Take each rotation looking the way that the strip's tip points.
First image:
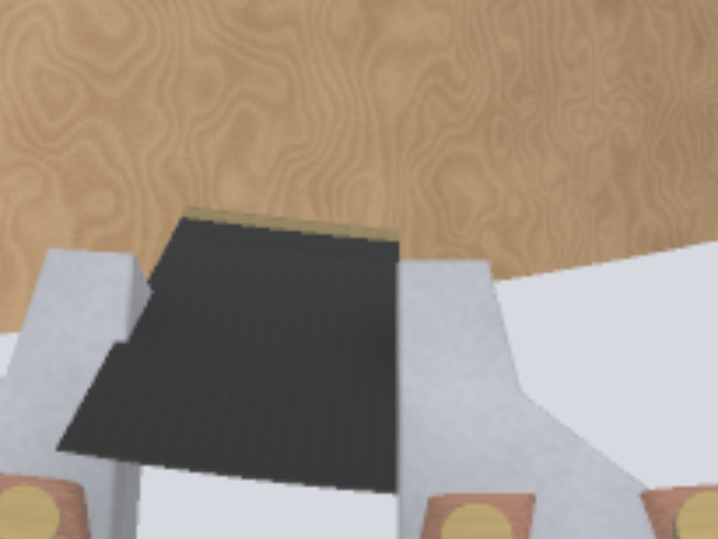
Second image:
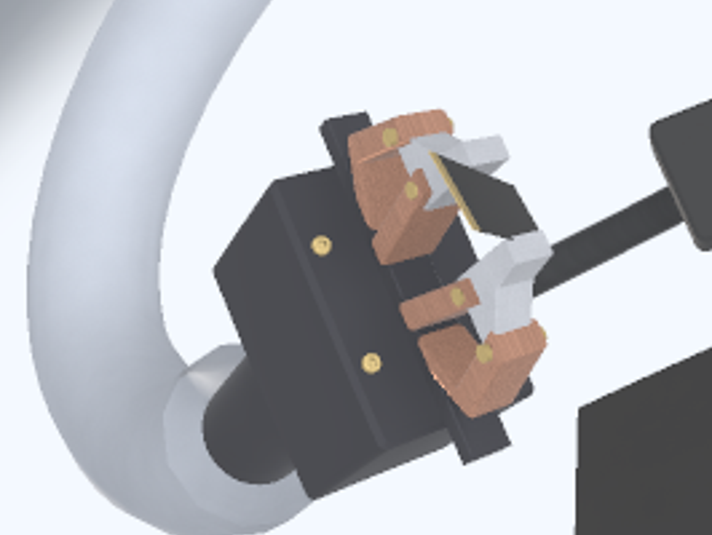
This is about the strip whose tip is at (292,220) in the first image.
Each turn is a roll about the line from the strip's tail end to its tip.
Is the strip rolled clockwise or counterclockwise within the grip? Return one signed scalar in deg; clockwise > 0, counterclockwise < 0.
5.6
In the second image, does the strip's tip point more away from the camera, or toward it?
Toward
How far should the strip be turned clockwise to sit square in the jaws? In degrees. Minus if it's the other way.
-5.6
